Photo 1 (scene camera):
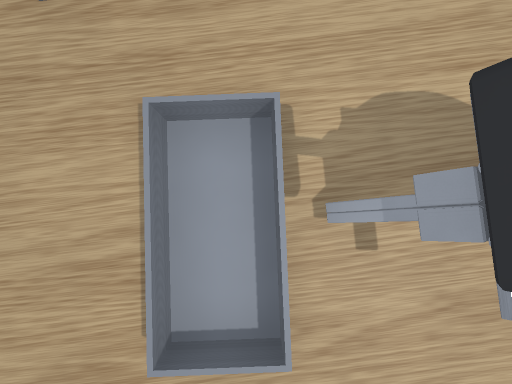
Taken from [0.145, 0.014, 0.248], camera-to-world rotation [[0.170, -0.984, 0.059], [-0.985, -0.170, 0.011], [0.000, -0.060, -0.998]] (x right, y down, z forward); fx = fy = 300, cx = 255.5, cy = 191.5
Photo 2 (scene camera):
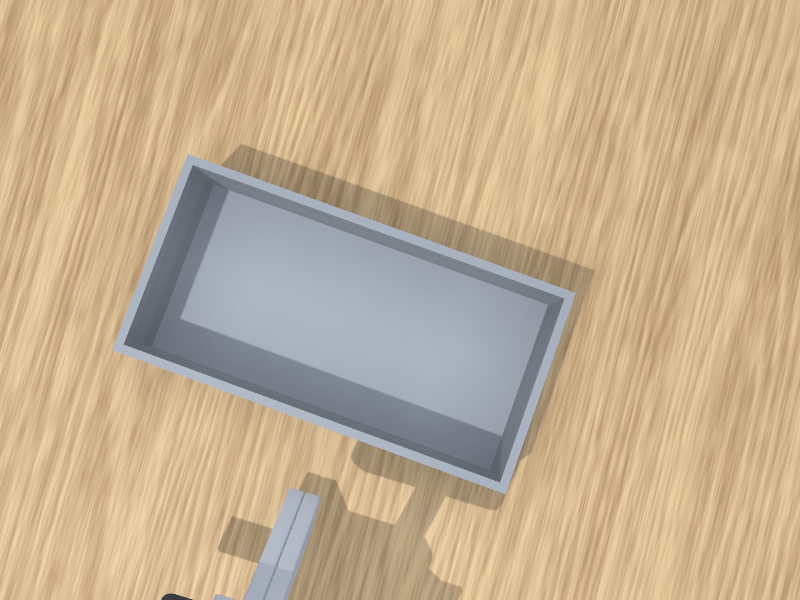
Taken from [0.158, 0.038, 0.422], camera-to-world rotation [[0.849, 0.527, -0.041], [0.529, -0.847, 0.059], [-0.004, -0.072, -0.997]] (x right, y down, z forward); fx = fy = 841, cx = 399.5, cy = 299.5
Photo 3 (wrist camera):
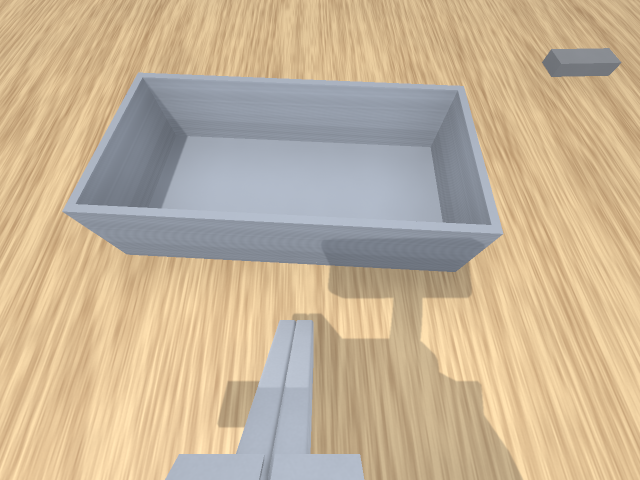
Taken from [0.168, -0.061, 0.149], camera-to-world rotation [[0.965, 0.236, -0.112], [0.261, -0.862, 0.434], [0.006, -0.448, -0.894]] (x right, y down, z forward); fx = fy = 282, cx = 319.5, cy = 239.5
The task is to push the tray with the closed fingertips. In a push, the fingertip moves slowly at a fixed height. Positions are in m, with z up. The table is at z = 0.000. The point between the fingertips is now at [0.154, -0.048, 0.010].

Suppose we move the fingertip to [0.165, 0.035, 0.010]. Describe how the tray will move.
It slides, and turns counterclockwise by about 25° (seen from above).

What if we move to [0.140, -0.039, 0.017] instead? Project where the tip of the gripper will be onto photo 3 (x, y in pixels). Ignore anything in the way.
[273, 312]

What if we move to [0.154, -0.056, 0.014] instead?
[290, 360]

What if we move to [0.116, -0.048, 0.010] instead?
[220, 320]

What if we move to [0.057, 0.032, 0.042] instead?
[161, 129]
